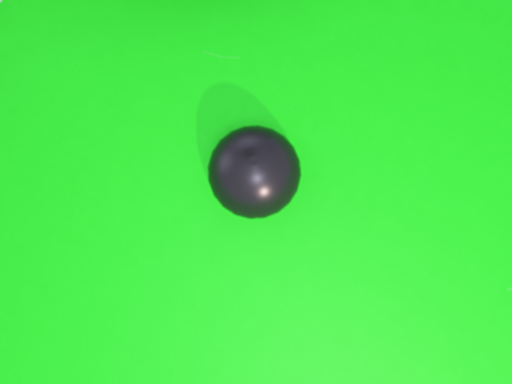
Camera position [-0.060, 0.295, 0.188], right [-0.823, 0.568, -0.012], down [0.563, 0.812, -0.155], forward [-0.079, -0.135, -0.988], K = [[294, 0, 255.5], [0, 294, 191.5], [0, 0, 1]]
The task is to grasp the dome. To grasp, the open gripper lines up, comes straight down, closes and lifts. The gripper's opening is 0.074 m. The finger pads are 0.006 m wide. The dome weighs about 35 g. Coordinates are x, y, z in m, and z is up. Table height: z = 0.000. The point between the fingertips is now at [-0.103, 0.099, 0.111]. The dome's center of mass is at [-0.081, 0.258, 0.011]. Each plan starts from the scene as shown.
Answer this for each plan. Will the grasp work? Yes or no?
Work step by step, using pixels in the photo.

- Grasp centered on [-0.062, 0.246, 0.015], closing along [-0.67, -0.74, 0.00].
Open fingertips: [207, 229] and [225, 110]
Their height above the table: 0.015 m
Way in: clear.
The fingers overlap it by 0.008 m from their tips.
They meet a corner or a slope.
That's too steep for friction to hold.
Answer: No

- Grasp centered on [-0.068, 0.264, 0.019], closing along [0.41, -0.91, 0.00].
Open fingertips: [188, 153] and [295, 217]
Their height above the table: 0.019 m
Way in: clear.
The fingers overlap it by 0.010 m from their tips.
They meet a corner or a slope.
That's too steep for friction to hold.
Answer: No
